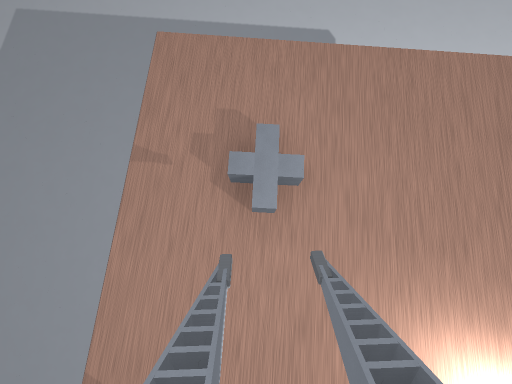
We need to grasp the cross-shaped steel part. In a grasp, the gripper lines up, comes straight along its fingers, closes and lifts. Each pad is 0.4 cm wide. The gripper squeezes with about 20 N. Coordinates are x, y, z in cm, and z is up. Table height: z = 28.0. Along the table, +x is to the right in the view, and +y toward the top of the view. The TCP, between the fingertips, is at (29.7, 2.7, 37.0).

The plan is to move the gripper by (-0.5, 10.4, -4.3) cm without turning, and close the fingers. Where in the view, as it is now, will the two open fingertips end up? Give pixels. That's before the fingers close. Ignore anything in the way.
(234, 139) and (288, 137)

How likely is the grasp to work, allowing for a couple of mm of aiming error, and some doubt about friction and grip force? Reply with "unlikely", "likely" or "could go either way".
unlikely
